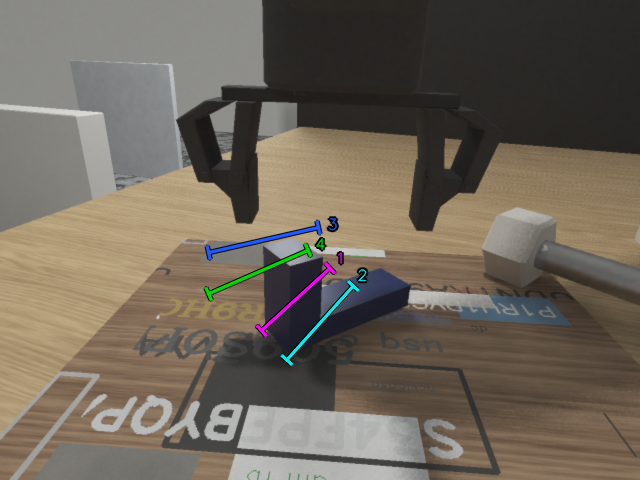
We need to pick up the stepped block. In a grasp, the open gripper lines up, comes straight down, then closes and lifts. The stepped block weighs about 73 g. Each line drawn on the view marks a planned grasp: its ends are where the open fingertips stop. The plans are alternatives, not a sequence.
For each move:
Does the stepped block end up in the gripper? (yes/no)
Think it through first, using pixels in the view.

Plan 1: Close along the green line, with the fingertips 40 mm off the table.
Open fingertips: (208, 293) and (308, 250)
Way in: clear.
The fingers overlap it by 19 mm from their tips.
Width at the pads: 21 mm
Once gripped, the pads press on it about 5° from head-on.
Weight: about 73 g
Center of mass: (325, 298), 30 mm horizontally from the middle of where it's gripped
The pads can hold that.
Answer: yes

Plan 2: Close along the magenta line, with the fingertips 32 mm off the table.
Open fingertips: (261, 330) and (329, 268)
Way in: clear.
The fingers overlap it by 27 mm from their tips.
Width at the pads: 30 mm
Once gripped, the pads press on it head-on.
Weight: about 73 g
Center of mass: (325, 298), 25 mm horizontally from the middle of where it's gripped
The pads can hold that.
Answer: yes
